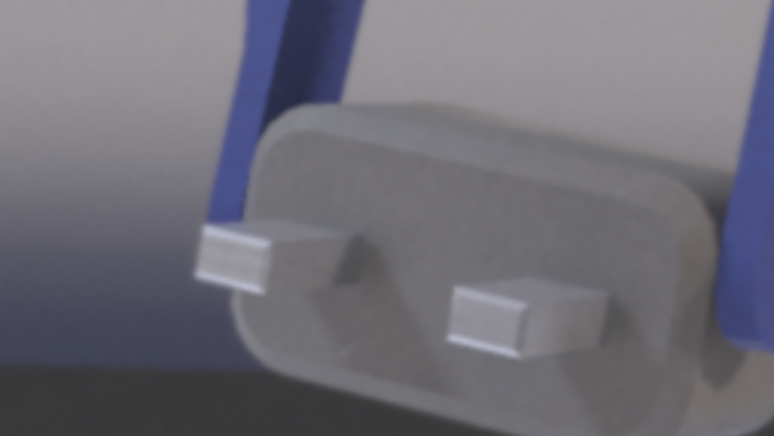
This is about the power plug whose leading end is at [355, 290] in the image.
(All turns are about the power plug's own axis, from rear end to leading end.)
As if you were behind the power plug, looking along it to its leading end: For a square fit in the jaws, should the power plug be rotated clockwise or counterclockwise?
Clockwise
